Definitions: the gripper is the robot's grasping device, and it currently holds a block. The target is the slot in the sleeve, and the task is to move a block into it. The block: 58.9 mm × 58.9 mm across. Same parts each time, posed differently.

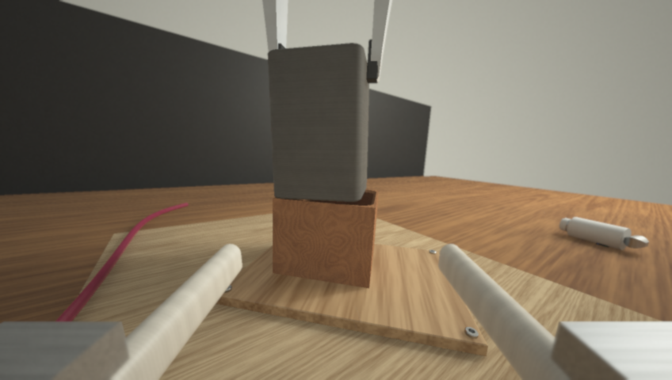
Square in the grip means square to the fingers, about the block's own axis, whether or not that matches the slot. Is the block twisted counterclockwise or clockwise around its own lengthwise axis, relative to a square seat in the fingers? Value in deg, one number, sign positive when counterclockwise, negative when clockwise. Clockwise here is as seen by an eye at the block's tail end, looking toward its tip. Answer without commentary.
0

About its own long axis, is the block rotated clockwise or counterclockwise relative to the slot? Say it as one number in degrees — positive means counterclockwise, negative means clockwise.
0

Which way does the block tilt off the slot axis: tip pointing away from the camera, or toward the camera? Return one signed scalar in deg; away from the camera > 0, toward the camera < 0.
1

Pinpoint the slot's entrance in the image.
(333, 193)

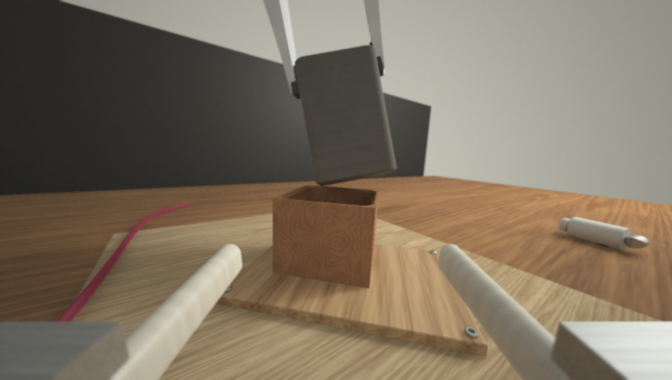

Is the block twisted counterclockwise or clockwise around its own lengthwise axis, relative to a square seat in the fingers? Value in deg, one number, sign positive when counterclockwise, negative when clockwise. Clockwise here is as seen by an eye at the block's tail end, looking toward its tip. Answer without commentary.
12

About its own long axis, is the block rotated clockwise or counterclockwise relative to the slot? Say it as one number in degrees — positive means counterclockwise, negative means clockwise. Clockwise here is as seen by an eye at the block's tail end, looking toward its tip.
12

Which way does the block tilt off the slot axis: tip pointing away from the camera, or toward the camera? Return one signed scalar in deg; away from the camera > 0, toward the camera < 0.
-10

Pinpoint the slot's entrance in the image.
(333, 193)

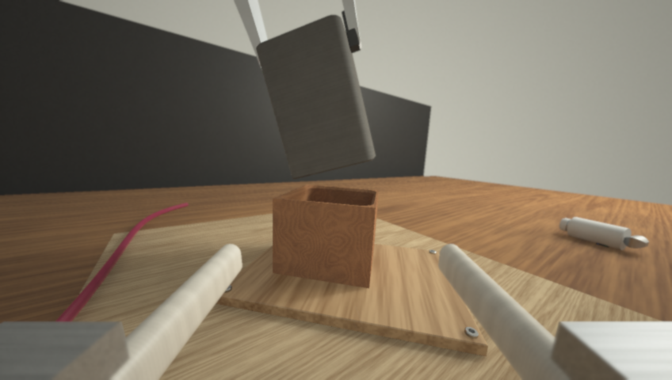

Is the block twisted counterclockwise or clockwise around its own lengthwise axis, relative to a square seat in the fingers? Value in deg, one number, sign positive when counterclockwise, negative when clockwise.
0

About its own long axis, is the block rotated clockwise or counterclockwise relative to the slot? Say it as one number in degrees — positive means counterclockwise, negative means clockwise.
0

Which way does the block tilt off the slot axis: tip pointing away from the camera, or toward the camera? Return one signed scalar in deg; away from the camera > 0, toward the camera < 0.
-2

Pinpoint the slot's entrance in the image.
(333, 193)

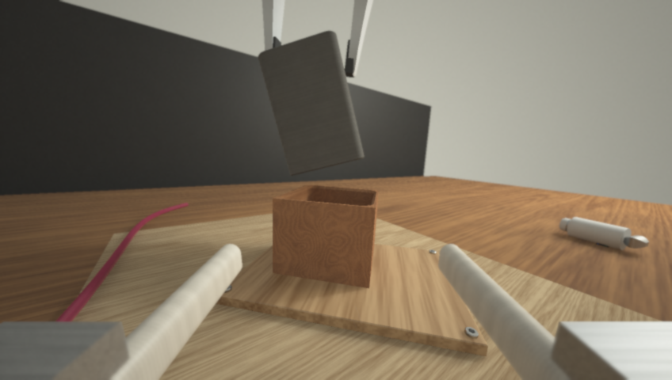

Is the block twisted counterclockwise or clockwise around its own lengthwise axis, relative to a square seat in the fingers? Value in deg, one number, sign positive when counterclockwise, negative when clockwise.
6

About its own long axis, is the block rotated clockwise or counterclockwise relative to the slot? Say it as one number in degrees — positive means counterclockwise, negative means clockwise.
6

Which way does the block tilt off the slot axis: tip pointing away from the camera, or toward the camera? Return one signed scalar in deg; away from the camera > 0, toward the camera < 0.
-2

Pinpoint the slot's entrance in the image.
(333, 193)

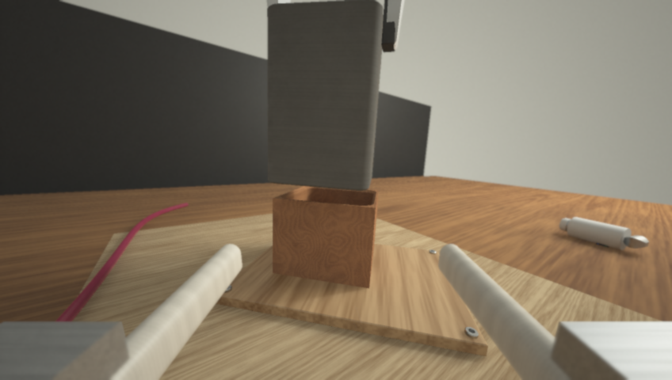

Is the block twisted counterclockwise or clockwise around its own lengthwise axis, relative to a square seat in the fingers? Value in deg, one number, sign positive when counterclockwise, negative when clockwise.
6

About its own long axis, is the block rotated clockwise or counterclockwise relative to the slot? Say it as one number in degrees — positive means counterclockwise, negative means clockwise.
1

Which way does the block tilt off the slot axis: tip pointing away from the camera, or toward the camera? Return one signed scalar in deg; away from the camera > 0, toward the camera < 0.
1

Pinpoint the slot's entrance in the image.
(333, 193)

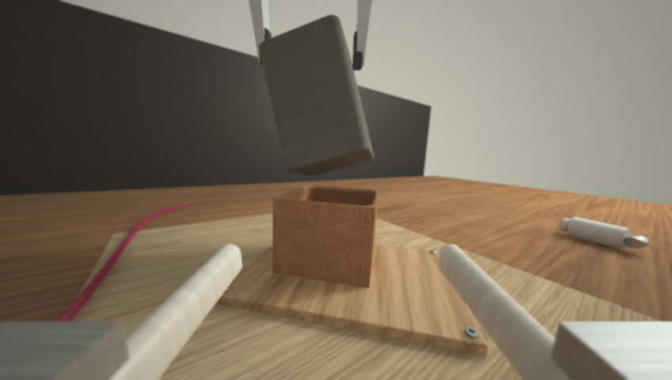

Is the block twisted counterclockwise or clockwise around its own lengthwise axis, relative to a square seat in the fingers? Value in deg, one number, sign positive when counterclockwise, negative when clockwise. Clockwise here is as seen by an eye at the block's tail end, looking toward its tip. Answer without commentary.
-13

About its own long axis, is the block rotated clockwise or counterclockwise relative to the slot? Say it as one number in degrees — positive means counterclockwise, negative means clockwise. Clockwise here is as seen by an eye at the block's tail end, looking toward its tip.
0

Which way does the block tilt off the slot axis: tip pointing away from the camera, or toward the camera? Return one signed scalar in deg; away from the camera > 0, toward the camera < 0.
-12

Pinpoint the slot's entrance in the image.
(333, 193)

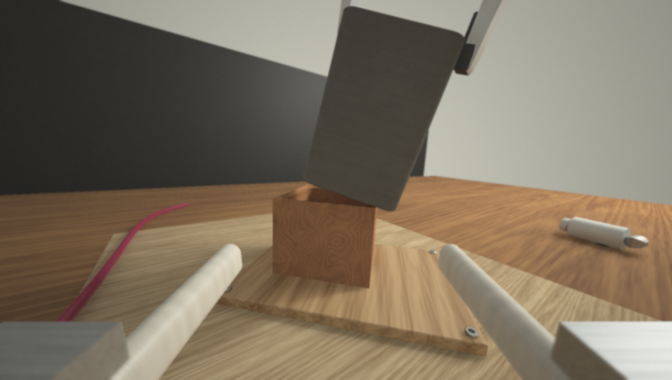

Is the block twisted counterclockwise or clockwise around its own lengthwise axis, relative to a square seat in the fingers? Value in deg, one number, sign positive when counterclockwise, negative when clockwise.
24

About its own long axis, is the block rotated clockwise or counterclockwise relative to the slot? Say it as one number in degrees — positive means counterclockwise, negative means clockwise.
0

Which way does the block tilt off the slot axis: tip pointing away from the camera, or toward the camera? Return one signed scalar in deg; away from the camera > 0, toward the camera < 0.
11

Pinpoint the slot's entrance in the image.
(333, 193)

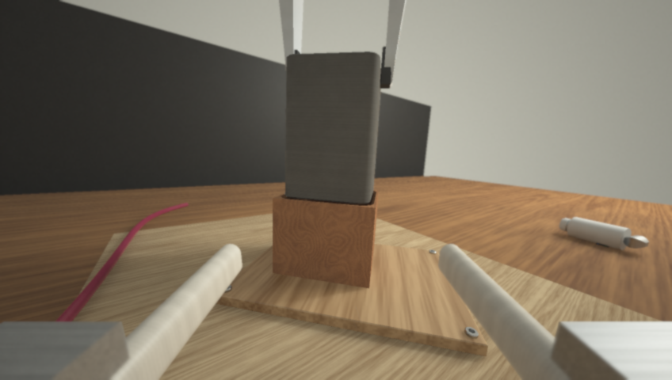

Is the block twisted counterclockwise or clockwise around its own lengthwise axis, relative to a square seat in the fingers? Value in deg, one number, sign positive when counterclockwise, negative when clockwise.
0

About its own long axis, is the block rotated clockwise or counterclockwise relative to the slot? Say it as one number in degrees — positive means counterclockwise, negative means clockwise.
0

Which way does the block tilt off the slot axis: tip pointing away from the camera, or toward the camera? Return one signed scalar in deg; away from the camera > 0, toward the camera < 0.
0

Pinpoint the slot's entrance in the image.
(333, 193)
